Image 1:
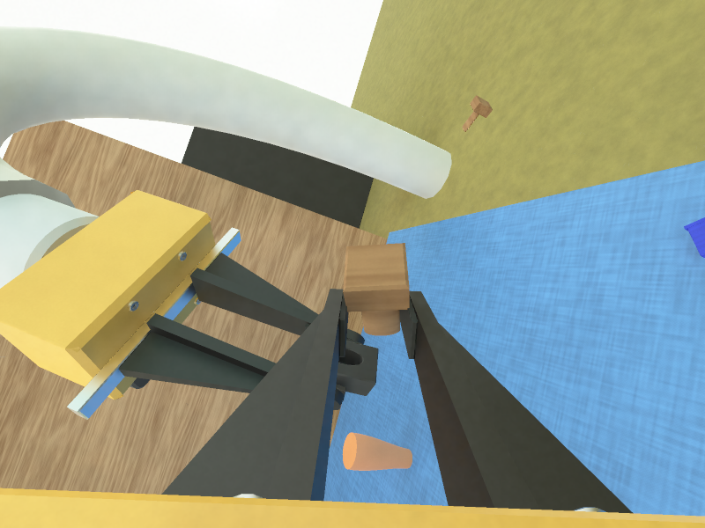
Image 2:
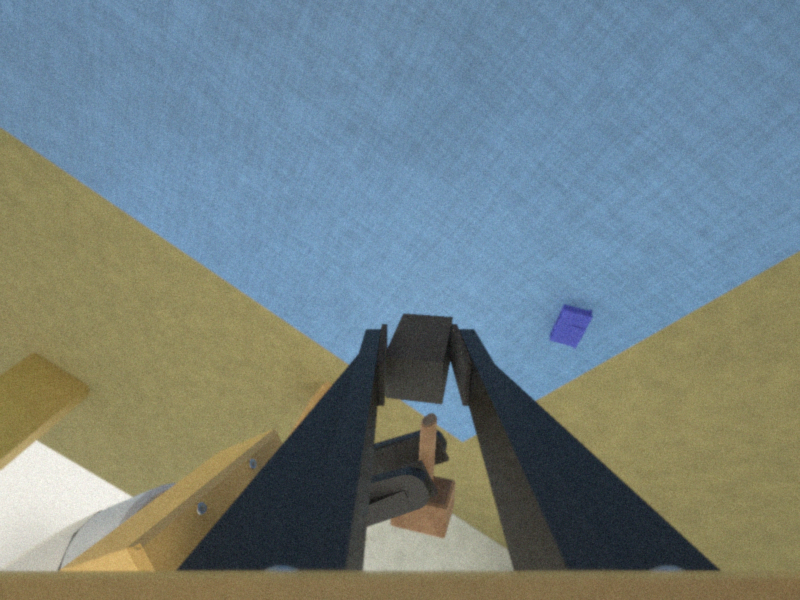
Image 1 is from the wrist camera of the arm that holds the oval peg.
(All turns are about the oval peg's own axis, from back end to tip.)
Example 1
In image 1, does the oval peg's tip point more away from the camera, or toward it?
away
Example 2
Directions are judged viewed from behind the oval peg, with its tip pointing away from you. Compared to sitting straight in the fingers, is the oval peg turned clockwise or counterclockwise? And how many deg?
0 degrees
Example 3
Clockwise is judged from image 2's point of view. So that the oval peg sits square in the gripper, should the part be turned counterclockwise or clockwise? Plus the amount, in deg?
0 degrees
